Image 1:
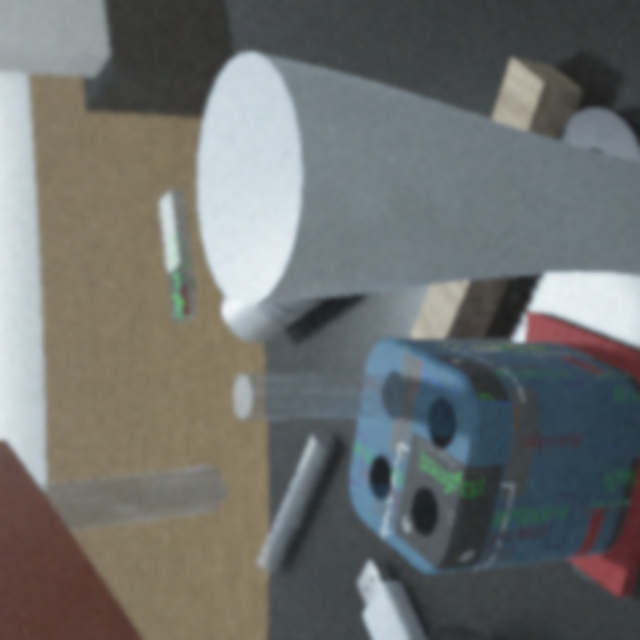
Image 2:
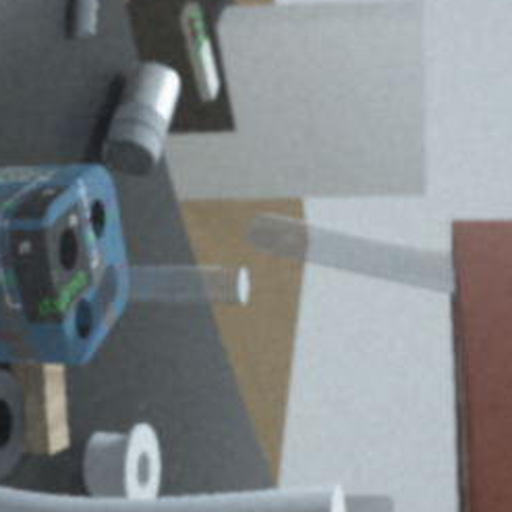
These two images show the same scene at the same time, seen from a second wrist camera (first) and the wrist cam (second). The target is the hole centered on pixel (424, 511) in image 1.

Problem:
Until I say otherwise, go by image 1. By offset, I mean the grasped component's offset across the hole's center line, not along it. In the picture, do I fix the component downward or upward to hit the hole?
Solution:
Fix it downward in the picture.
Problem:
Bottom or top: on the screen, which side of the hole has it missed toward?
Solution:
top
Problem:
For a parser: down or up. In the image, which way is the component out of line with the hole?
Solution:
up
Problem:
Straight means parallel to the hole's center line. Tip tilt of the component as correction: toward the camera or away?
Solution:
As correction, the tip should be tilted 20° toward the camera.
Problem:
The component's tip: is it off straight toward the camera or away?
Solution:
Away, by 20°.
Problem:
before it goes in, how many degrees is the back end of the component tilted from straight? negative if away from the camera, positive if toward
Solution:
+20°
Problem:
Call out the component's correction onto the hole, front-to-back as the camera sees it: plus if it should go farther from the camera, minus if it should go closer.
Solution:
-12.3 mm
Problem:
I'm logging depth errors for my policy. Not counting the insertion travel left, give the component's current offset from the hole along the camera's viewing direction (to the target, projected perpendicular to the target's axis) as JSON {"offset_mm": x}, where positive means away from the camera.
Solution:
{"offset_mm": 12.3}
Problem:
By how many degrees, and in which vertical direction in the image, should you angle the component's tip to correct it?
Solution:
4° down
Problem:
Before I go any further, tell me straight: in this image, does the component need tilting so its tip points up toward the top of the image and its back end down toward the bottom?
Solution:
No
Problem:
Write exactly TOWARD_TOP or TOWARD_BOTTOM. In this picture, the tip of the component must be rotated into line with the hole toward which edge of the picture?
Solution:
TOWARD_BOTTOM
